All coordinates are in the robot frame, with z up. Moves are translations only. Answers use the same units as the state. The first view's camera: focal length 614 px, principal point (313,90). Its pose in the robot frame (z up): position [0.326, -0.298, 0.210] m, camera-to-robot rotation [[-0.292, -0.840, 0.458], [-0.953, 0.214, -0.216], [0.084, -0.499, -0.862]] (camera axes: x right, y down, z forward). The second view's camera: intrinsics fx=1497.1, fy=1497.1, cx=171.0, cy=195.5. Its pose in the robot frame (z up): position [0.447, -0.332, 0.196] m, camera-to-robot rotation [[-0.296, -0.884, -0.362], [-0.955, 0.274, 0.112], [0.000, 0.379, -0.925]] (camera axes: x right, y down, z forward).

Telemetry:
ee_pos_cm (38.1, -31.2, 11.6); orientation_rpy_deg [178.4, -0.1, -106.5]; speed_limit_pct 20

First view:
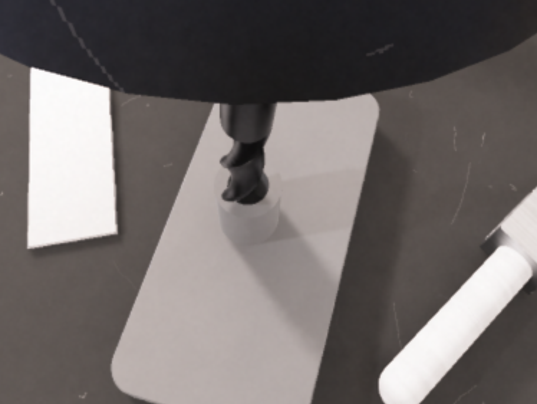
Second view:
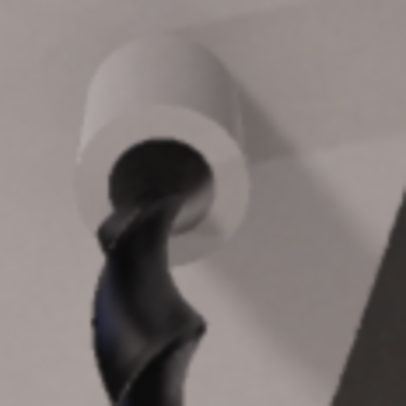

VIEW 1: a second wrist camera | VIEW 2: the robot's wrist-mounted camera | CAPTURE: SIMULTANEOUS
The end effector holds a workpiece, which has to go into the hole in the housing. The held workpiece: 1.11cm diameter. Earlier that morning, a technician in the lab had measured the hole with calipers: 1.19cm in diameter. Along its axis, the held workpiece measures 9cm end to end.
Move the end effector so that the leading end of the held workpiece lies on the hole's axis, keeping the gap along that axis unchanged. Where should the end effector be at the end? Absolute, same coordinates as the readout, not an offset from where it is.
(38.3, -31.5, 11.6)
